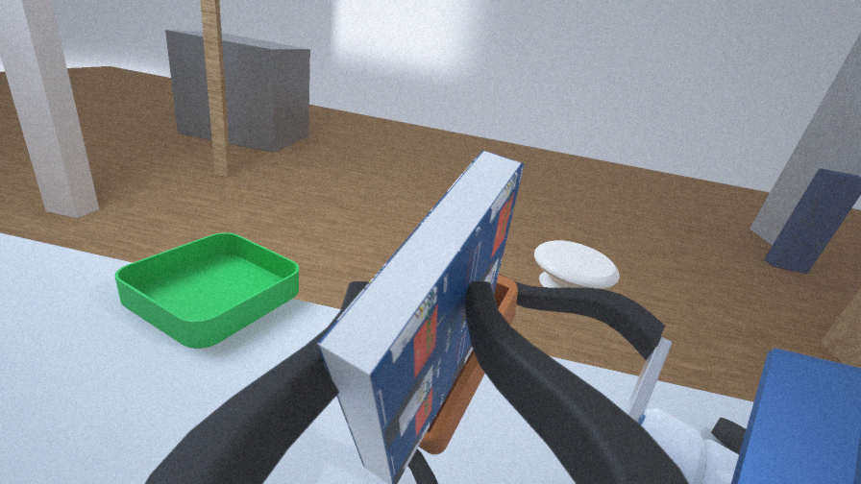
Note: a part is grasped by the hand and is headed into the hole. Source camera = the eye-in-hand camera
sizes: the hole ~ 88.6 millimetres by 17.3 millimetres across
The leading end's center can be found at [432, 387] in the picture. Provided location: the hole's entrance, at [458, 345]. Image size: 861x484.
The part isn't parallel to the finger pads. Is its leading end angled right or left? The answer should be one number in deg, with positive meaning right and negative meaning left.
0
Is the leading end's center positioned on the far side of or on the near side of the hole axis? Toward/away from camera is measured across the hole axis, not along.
Near side
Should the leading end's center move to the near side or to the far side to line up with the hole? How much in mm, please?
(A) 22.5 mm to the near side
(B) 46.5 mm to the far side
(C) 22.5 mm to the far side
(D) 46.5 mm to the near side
C
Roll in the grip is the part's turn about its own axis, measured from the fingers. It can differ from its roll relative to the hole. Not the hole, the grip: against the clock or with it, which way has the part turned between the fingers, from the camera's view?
with
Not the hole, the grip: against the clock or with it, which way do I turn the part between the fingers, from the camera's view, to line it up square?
against
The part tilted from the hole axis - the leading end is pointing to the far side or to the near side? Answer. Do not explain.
Near side
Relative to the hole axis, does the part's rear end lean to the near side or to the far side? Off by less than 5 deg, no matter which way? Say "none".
none
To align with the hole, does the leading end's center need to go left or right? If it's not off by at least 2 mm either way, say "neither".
Right
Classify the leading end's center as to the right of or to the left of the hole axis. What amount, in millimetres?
16.7 mm left
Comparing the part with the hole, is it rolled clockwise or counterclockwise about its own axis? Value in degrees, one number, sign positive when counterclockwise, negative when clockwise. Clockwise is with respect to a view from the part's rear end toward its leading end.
1
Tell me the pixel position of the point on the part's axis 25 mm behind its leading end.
[433, 362]
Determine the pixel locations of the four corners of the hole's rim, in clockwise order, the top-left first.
[482, 276], [509, 287], [429, 433], [398, 413]
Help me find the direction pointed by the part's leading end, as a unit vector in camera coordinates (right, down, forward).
[-0.02, 0.67, 0.74]
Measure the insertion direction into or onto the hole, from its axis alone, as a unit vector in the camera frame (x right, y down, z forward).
[0.11, 0.63, 0.77]
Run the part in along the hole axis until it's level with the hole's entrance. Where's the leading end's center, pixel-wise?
[434, 394]
